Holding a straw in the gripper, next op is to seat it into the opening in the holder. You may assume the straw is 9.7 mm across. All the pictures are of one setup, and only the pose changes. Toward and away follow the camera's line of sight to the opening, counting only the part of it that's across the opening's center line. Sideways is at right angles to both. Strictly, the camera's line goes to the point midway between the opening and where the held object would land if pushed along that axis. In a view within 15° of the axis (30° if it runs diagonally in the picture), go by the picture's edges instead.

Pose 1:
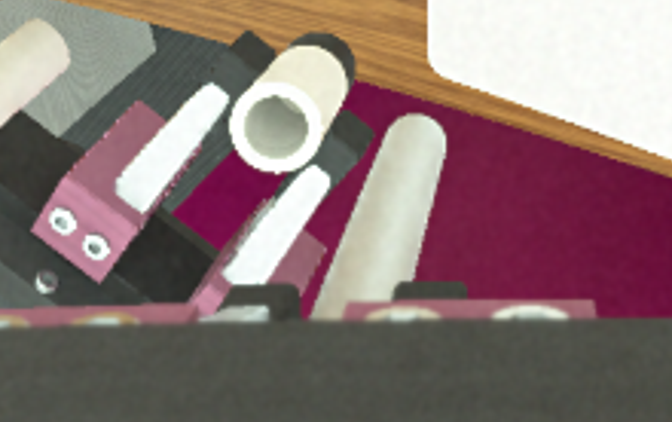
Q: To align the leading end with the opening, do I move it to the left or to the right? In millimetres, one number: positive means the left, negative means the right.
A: 21.5
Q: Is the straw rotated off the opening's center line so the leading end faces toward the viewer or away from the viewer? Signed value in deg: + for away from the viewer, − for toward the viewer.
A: -3
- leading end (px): [415, 143]

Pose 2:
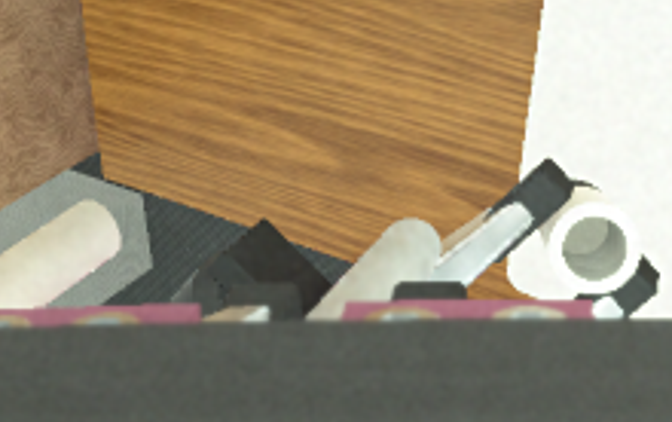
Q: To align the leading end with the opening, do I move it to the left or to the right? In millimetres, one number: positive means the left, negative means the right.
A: -30.3
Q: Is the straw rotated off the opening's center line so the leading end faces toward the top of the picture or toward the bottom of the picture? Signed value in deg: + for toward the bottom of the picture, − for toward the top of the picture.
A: 0
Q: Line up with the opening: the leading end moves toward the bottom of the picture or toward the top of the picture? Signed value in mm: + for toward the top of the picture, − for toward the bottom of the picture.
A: -1.9
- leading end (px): [411, 248]

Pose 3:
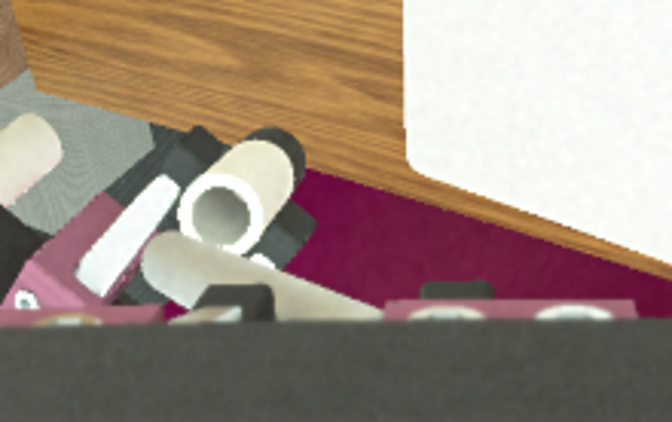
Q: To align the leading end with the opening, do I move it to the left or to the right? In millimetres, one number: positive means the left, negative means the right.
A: -1.6
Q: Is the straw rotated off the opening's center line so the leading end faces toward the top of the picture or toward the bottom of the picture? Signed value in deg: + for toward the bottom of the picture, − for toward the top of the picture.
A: 6
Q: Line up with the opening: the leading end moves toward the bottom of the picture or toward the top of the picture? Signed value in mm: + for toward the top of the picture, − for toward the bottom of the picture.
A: 0.0
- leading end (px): [170, 261]

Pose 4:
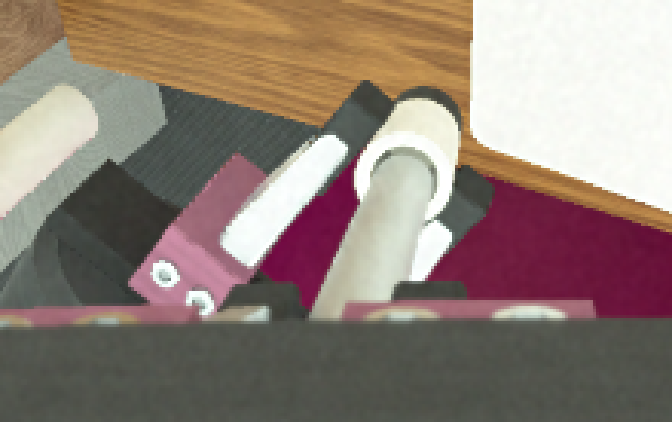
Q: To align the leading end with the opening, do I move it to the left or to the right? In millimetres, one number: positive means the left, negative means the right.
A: 0.0
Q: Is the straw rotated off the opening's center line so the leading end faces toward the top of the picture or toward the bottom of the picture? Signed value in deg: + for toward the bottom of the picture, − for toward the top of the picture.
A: 0
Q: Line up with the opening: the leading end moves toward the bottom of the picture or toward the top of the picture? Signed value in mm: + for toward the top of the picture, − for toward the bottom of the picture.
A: 0.1
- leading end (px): [402, 184]

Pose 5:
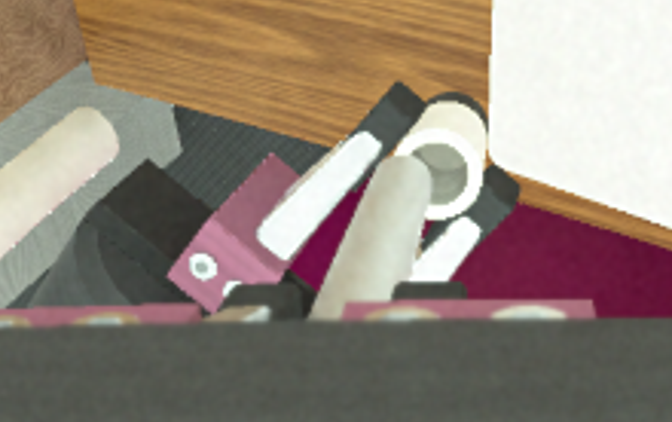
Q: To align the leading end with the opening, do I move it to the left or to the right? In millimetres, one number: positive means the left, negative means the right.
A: -4.5
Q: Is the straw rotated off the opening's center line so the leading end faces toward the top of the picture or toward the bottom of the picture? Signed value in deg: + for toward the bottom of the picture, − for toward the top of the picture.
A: -2
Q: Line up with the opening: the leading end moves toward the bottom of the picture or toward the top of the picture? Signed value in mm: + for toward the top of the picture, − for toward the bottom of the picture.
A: -1.1
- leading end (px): [402, 184]

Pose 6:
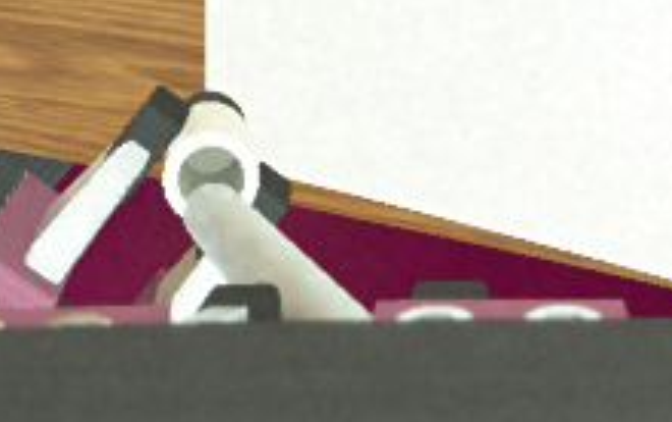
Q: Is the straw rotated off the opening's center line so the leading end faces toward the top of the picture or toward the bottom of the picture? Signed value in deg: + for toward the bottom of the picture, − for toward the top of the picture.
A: 1
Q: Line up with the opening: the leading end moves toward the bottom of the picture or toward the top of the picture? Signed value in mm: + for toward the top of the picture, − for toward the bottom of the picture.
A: 3.8
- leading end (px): [213, 213]

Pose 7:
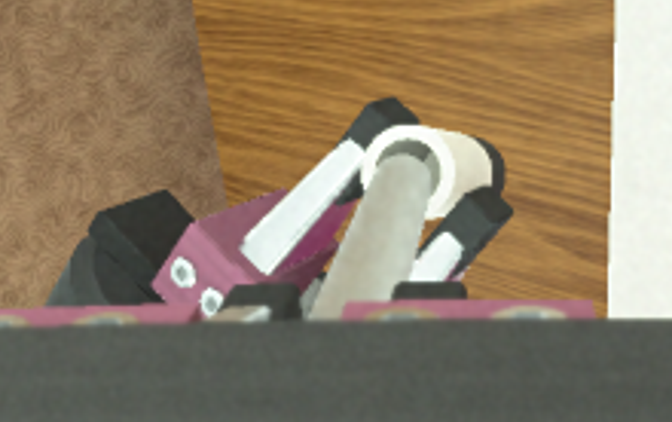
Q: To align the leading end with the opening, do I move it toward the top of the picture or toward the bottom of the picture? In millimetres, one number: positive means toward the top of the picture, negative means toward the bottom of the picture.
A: 1.8
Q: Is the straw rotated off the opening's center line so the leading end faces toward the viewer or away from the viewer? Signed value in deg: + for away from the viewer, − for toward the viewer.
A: 11
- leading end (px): [402, 184]

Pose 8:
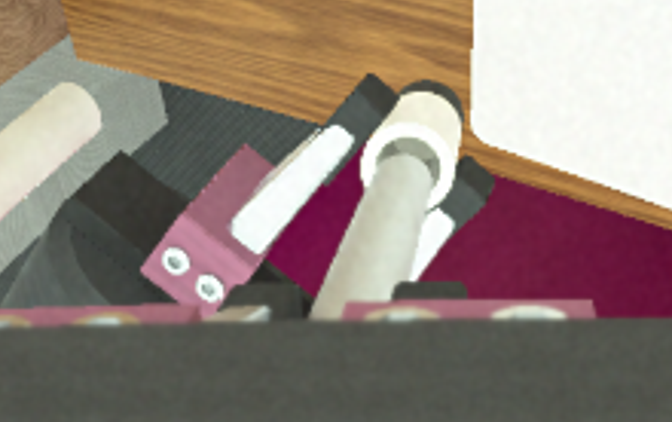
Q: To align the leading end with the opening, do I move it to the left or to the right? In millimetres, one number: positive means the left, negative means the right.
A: 0.0
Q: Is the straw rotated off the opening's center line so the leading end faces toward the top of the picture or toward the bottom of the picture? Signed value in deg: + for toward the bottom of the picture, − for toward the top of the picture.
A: 0
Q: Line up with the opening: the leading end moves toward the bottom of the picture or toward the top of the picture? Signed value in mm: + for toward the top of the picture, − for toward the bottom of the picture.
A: 0.0
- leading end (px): [402, 184]
